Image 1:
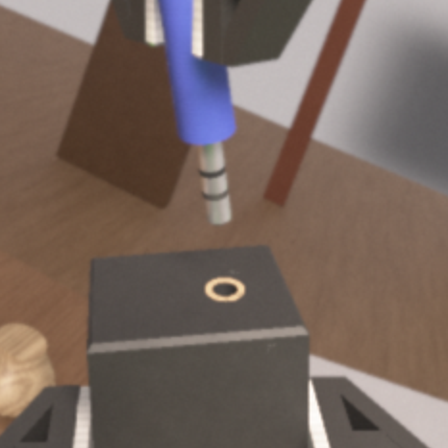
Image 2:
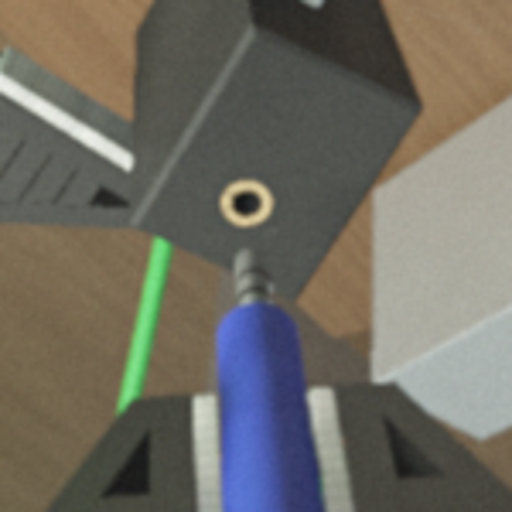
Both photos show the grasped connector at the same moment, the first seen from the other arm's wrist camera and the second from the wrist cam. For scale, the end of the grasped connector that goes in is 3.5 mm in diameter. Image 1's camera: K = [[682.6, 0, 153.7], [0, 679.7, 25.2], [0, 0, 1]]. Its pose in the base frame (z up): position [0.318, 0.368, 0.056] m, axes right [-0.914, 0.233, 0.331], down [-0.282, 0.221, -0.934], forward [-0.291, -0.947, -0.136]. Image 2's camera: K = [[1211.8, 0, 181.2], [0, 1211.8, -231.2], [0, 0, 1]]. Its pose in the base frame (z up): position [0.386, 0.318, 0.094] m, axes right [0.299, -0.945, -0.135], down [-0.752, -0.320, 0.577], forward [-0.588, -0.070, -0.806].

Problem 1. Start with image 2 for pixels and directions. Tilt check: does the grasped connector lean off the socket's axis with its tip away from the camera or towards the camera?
Away
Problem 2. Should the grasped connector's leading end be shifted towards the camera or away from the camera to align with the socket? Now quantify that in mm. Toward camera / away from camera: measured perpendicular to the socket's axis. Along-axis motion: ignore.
Away, 0.9 mm
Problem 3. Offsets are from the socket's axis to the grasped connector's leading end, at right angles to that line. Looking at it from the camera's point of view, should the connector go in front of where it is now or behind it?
behind
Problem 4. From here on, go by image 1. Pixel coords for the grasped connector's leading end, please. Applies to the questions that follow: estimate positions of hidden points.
(219, 220)
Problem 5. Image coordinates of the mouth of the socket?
(225, 289)
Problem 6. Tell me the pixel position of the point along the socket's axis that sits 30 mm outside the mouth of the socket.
(219, 90)
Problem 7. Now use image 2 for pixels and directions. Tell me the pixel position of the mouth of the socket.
(246, 203)
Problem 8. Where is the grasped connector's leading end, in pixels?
(251, 261)
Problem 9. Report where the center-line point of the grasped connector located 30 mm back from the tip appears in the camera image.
(268, 458)
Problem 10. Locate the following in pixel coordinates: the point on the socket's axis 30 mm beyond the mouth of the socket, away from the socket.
(269, 406)
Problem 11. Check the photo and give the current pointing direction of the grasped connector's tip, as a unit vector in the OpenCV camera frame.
[0.01, -0.12, 0.99]
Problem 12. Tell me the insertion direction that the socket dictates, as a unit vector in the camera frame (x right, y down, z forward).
[-0.02, -0.26, 0.96]
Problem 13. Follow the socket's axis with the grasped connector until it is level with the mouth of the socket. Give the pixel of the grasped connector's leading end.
(244, 196)
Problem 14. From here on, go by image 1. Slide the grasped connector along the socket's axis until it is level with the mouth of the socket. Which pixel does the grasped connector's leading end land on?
(220, 292)
